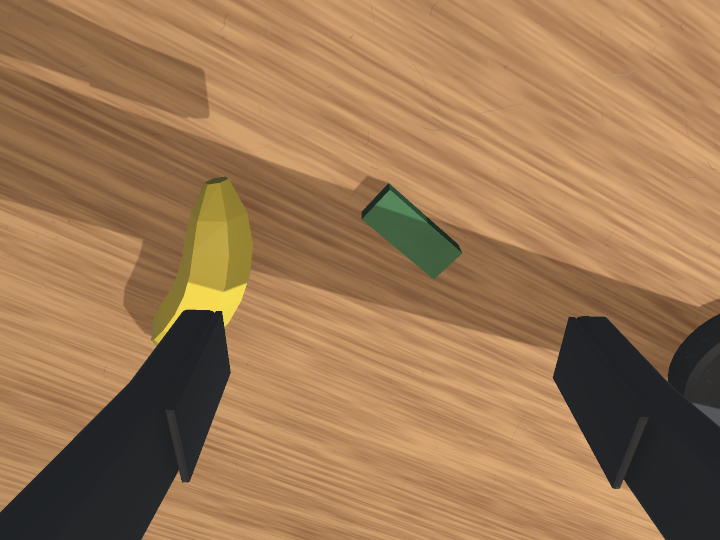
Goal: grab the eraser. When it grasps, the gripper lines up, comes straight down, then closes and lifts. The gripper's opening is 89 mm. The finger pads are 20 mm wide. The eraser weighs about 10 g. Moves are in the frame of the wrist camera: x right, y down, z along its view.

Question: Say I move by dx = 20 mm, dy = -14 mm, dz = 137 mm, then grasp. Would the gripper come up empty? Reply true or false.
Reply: true

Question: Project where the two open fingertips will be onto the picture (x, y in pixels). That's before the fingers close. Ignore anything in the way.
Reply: (332, 278) and (491, 281)
